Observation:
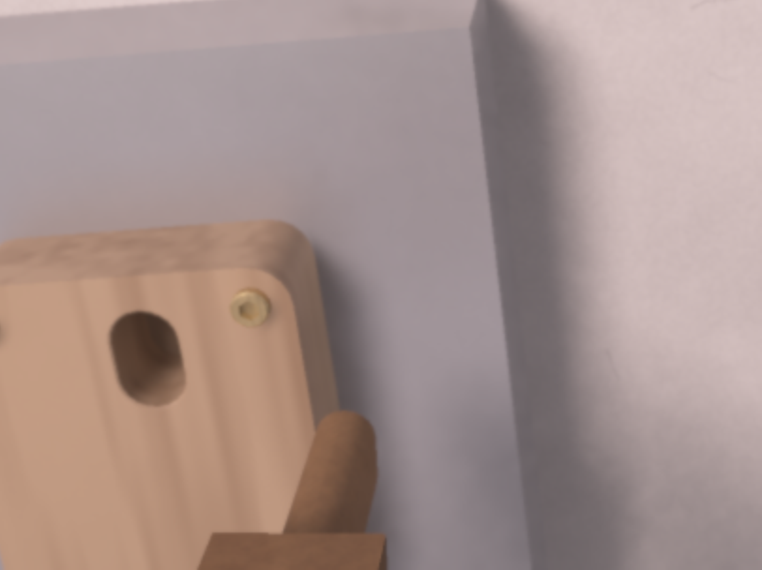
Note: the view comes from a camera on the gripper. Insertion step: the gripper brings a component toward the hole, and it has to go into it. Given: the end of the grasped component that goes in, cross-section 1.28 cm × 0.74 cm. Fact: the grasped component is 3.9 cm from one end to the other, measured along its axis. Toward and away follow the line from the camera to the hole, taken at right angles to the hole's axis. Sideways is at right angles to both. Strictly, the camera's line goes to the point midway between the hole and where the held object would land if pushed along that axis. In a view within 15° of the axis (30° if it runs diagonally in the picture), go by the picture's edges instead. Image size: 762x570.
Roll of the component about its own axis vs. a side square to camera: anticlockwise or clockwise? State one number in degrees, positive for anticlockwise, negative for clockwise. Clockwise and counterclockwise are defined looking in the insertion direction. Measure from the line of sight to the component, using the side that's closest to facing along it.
17
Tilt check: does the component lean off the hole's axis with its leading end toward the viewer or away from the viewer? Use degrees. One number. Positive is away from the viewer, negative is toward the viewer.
0
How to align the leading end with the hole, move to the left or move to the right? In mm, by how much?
Left, 28.2 mm
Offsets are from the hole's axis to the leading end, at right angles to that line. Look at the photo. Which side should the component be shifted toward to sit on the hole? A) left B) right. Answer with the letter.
A
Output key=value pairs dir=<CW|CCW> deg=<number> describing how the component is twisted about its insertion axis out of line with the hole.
dir=CW deg=5
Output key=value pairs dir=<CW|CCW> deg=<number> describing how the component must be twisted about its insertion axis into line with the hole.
dir=CCW deg=5
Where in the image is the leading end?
(347, 455)
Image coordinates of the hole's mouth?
(148, 360)
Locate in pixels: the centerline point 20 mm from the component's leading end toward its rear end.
(317, 558)
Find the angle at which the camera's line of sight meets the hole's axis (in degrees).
34 degrees
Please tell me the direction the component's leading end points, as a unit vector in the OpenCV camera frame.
[0.01, -0.34, 0.94]
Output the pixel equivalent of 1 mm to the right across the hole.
7.6
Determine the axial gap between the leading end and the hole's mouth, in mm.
16.9 mm
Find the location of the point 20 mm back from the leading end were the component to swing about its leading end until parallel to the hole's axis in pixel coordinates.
(318, 558)
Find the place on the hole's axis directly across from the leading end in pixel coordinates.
(108, 429)
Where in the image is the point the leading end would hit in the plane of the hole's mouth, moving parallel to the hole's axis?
(366, 384)
